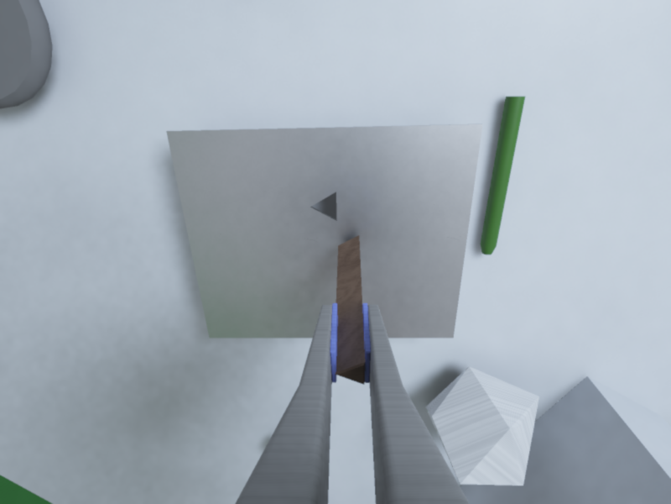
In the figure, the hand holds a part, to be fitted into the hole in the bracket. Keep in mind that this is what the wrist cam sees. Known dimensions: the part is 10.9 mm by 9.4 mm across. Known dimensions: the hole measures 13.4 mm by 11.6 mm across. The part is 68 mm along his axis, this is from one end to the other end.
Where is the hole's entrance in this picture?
(327, 206)
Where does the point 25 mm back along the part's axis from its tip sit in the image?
(352, 280)
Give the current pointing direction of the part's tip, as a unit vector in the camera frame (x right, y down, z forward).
[0.03, -0.58, 0.81]
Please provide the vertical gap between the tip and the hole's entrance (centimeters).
0.32
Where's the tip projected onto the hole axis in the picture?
(327, 209)
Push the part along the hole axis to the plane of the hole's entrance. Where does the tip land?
(352, 241)
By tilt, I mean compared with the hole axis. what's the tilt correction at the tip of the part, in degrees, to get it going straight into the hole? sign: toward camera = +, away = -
-11°
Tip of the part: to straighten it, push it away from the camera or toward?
Away
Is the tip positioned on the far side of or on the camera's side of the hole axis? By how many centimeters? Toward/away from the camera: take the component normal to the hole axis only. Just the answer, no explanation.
1.61 cm to the far side
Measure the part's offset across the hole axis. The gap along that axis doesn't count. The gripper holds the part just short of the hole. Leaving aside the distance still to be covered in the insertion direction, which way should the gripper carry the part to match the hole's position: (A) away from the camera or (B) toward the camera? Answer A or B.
B
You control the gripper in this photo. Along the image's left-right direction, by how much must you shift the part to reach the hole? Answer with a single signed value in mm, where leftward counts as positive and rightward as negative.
+11.7 mm
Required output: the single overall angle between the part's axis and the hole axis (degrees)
11
